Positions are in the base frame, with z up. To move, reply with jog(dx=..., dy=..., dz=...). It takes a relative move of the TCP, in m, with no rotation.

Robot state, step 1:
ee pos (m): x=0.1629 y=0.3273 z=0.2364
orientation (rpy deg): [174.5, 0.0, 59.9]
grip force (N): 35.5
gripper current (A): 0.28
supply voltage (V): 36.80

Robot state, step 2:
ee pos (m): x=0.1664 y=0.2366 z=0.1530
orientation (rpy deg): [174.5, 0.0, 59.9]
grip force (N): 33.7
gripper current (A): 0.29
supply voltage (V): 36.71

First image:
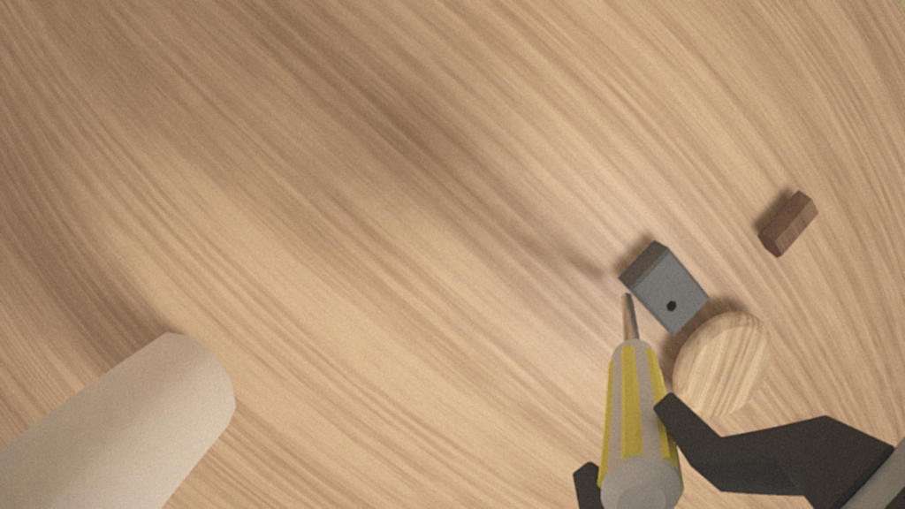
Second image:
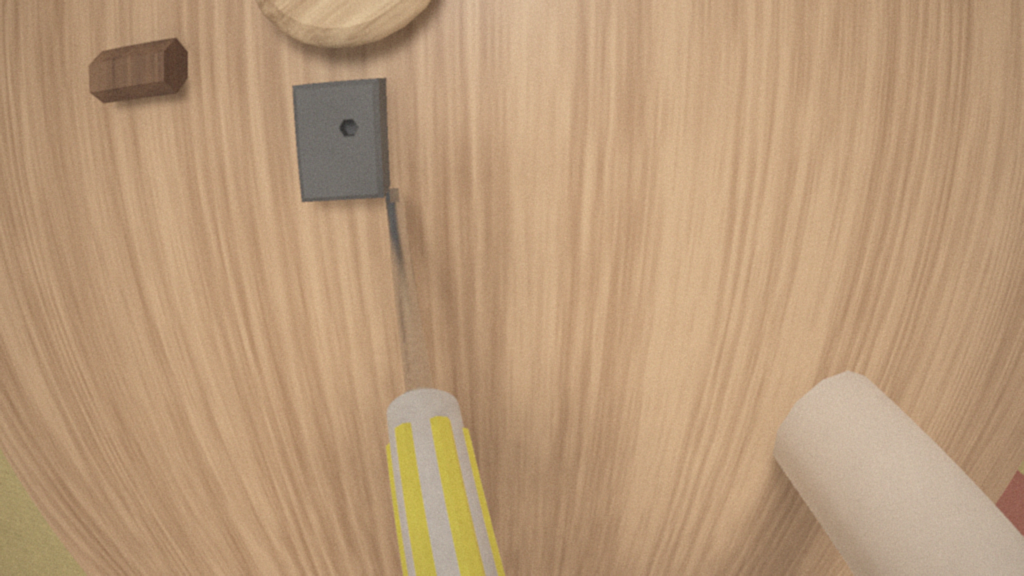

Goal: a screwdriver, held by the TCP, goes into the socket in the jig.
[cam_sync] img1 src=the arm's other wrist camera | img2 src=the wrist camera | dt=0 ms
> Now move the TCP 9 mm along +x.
jog(dx=0.0090, dy=0.0000, dz=0.0000)
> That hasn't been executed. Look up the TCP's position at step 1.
x=0.1629 y=0.3273 z=0.2364
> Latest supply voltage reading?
36.71 V
